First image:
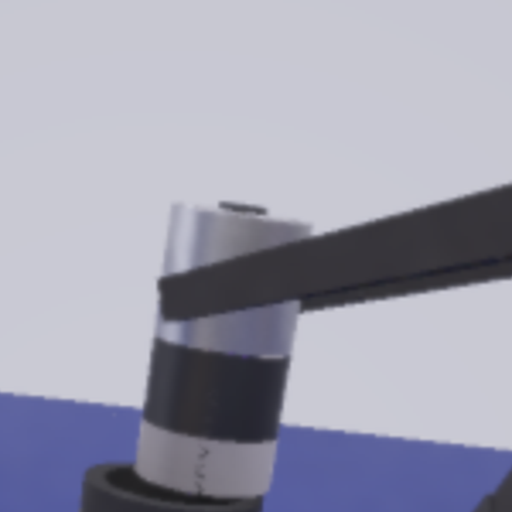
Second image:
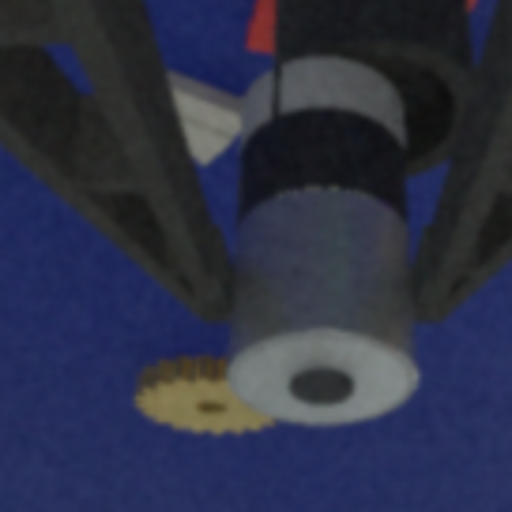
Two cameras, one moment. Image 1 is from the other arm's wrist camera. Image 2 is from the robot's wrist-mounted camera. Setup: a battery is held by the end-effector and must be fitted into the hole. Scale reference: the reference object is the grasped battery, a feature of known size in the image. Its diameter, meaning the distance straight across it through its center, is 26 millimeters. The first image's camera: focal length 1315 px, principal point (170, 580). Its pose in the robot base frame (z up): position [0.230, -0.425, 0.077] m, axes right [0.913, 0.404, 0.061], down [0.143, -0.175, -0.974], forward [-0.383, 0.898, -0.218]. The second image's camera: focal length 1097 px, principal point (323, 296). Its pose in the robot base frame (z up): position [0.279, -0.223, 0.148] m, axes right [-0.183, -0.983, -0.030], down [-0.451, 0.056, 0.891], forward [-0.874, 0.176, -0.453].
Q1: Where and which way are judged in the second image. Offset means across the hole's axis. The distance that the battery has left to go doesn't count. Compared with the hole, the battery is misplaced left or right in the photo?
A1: Left
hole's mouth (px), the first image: (174, 485)
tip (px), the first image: (202, 480)
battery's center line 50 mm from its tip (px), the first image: (242, 211)
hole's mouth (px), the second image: (375, 116)
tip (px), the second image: (322, 114)
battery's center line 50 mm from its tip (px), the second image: (322, 383)
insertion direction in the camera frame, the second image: [0.00, -0.83, 0.55]
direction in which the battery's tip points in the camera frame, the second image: [0.00, -0.83, 0.55]
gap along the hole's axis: 0.2 mm
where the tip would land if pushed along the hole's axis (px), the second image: (322, 113)
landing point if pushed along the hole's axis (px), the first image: (201, 480)
